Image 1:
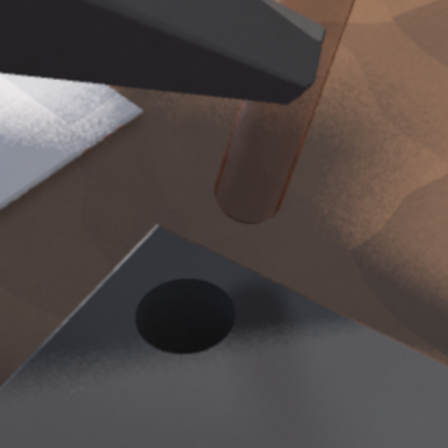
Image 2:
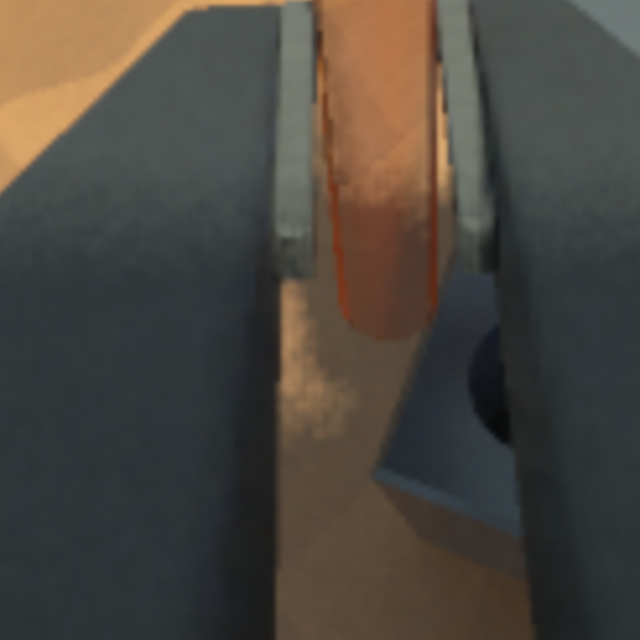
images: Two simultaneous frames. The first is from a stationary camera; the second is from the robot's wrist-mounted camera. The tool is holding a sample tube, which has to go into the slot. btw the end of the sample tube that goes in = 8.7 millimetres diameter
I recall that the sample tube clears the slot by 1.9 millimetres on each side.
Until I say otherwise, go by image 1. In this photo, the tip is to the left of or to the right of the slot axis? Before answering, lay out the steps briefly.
Tip at (247, 197), slot at (185, 315)
Gap along the axis ≈ 9.6 mm
Pushed straight in, it lands at (249, 250)
Its miss has a component of 68.1 px to the right
Scale that way ≈ 7.96 px/mm
Offset = 68.1 / 7.96 = 8.6 mm
Answer: right
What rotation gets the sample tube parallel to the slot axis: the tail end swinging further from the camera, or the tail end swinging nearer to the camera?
further
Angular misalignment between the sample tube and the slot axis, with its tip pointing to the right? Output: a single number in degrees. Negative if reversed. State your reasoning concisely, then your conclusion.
Tip at (247, 197)
30 mm back along its center line: (297, 50)
If it were straight, that would be at (238, 18)
The difference has a component of 56.1 px to the right
At about 8.67 px/mm, that's 56.1 / 8.67 = 6.5 mm
Its tail end leans asin(6.5 / 30) = 13° that way, so its tip points to the left
Answer: -13
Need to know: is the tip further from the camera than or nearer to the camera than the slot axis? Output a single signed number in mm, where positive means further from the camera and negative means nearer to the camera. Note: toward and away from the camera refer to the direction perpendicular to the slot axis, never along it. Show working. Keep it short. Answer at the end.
Tip at (247, 197), slot at (185, 315)
Gap along the axis ≈ 9.6 mm
Pushed straight in, it lands at (249, 250)
Its miss has a component of 61.2 px further from the camera
Scale that way ≈ 5.92 px/mm
Offset = 61.2 / 5.92 = 10.3 mm
Answer: 10.3
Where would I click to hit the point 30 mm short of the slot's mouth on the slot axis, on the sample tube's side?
(172, 144)
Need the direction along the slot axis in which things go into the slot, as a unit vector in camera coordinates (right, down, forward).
[0.02, 0.72, 0.69]
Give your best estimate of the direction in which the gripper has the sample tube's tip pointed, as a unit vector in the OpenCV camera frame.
[-0.20, 0.60, 0.78]
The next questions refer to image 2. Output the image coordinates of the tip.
(388, 300)
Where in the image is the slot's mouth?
(537, 382)
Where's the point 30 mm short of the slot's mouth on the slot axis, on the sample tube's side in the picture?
(518, 297)
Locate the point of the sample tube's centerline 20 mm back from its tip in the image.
(382, 174)
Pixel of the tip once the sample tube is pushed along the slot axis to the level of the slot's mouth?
(401, 326)
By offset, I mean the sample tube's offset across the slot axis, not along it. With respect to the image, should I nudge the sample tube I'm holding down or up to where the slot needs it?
down
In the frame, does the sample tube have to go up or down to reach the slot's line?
It has to go down in the frame.
